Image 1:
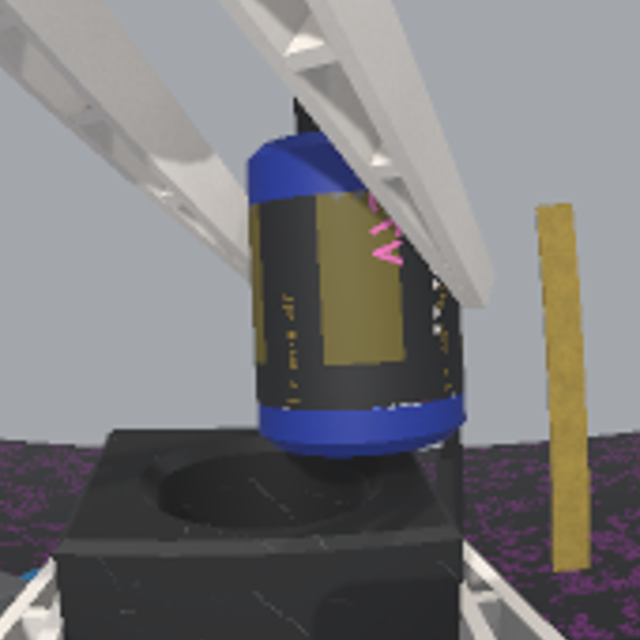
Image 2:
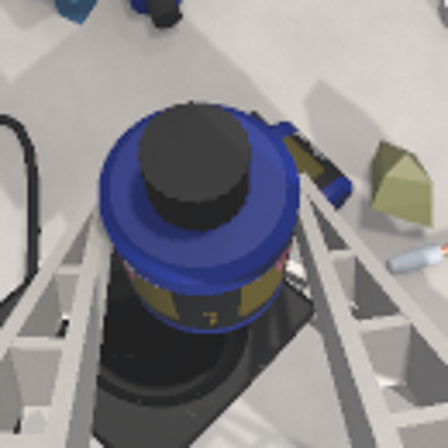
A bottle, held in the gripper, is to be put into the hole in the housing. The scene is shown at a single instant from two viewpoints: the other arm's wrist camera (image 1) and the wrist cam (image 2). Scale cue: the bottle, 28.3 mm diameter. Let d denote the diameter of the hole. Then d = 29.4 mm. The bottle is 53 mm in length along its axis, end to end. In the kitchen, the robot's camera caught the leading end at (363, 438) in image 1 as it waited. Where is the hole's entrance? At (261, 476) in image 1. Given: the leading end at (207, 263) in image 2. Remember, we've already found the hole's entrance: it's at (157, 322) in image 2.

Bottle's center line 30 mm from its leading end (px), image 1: (351, 223)
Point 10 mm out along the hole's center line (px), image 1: (258, 408)
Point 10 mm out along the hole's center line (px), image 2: (160, 317)
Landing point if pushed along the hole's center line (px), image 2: (205, 266)
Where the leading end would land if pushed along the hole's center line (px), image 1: (363, 467)

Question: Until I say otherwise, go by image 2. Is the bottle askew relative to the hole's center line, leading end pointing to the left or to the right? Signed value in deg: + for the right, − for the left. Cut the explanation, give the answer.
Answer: 8

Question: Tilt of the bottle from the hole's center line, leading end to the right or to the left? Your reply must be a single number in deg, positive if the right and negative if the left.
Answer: 8

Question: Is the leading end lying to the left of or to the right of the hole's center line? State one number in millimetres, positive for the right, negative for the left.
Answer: 8.5

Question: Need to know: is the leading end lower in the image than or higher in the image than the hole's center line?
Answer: Higher

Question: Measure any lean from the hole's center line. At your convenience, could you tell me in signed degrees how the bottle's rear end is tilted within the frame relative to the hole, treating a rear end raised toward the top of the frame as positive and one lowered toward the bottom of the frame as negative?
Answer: +6°

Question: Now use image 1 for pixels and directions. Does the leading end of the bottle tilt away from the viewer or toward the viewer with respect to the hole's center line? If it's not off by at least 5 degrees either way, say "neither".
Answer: Toward

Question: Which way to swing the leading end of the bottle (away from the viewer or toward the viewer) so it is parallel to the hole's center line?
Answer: Away
